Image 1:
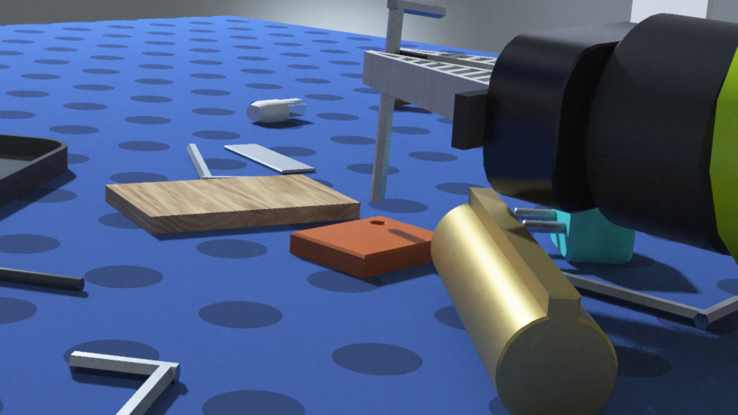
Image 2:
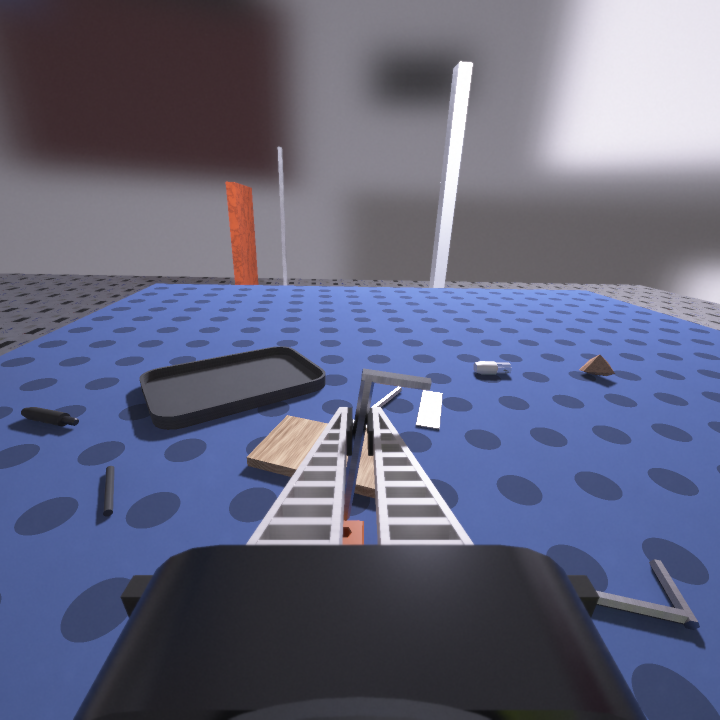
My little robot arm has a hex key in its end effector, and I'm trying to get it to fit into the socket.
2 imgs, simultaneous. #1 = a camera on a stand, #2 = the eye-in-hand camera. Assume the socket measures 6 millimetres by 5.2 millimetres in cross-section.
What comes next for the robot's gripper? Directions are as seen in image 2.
Tilt the hex key's top 6.9 degrees left and 3.5 degrees to the near side, pivoting on its lower end. Move the hex key 0.7 mm right and 0.9 mm to the near side. Then slide it straight in.
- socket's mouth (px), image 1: (378, 222)
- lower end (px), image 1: (377, 200)
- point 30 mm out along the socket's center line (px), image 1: (383, 144)
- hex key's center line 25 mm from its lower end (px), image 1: (383, 134)
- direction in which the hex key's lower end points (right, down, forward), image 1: [-0.10, 0.99, 0.11]
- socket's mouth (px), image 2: (344, 532)
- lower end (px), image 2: (343, 517)
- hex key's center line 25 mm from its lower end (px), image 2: (351, 473)
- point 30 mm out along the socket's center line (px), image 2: (346, 482)
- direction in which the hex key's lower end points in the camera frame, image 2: [-0.16, 0.94, 0.32]
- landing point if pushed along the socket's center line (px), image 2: (343, 530)
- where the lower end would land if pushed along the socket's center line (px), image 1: (375, 222)
